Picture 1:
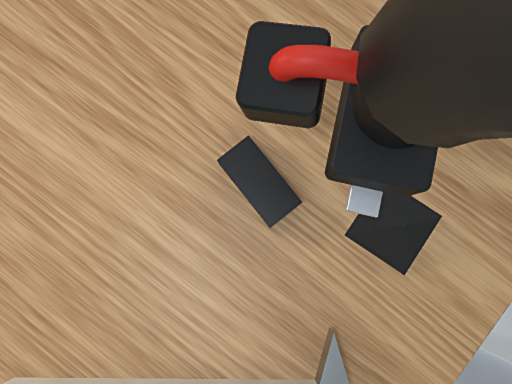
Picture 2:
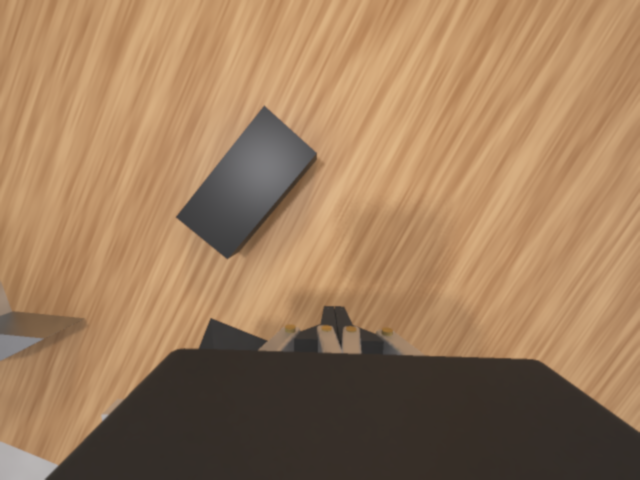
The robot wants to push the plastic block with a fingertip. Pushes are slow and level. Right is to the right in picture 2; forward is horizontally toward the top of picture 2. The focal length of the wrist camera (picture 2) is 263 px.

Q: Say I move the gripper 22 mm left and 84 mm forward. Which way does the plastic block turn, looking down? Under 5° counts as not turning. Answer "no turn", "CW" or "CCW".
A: CCW

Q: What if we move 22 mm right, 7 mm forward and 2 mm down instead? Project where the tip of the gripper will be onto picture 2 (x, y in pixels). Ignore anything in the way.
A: [373, 301]
